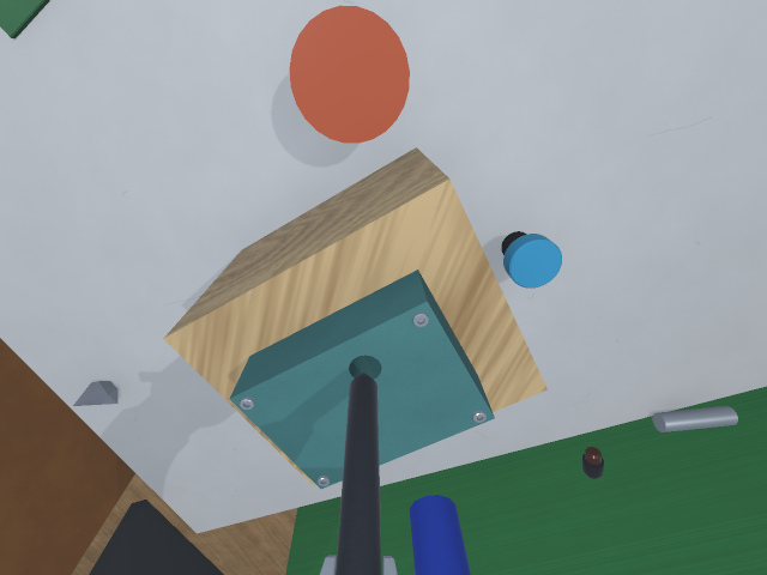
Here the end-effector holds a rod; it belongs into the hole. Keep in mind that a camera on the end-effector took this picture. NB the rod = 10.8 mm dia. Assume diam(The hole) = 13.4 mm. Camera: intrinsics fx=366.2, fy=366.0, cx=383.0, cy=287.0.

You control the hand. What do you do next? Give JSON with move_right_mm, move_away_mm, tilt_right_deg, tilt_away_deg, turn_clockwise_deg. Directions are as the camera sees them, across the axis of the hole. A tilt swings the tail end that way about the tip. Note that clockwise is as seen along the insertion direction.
{"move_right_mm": 0.5, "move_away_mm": -0.6, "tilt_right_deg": 0, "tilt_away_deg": -1, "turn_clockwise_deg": 0}

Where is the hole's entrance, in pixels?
[365, 368]

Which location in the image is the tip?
[363, 375]

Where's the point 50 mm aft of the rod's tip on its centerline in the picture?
[360, 496]

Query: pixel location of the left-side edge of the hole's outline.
[348, 368]

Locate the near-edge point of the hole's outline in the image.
[365, 355]

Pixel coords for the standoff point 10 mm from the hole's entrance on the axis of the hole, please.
[364, 385]

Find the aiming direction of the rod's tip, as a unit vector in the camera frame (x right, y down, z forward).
[-0.03, -0.46, 0.89]

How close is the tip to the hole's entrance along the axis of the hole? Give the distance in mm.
4 mm

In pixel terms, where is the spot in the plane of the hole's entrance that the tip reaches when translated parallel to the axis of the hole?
[363, 369]
